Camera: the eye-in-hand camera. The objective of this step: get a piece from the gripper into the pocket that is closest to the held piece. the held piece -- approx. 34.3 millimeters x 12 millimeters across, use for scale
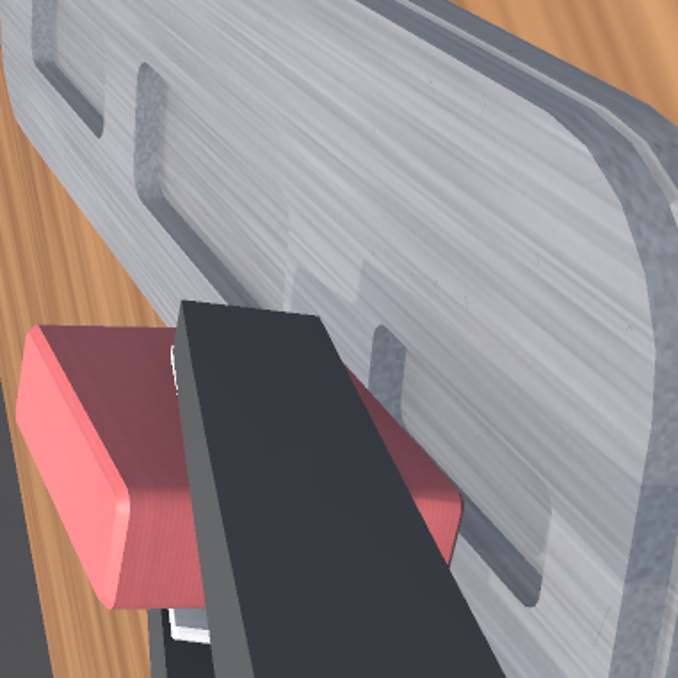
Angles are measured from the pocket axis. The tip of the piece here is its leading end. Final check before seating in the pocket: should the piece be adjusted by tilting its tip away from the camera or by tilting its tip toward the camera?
It should be adjusted by tilting its tip 3° toward the camera.

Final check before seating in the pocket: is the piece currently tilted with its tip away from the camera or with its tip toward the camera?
It is tilted with its tip 3° away from the camera.

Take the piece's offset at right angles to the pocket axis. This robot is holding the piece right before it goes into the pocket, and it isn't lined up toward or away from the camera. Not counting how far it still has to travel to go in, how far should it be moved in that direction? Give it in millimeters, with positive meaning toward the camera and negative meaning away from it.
-2 mm

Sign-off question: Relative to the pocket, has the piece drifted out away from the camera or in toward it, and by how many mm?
In toward the camera, 2 mm

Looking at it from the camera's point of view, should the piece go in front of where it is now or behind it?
behind

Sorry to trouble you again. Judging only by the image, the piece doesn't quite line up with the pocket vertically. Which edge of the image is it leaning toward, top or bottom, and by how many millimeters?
Top, 1 mm

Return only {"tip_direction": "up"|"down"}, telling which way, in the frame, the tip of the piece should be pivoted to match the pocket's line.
{"tip_direction": "up"}

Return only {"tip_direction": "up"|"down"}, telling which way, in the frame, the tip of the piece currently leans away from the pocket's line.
{"tip_direction": "down"}

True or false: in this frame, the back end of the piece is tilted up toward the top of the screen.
True
